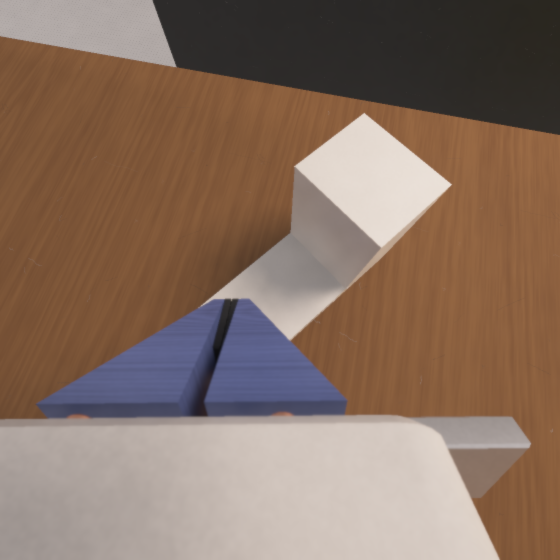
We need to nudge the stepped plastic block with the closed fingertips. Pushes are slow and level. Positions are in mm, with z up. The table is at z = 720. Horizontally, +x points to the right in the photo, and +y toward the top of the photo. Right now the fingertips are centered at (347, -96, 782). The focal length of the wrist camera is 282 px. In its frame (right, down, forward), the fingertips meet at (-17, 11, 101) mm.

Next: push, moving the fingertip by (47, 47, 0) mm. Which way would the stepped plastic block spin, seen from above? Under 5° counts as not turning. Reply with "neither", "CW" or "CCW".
neither

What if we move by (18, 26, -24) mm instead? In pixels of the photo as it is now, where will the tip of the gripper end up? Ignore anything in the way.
(284, 265)

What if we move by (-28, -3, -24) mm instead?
(177, 327)
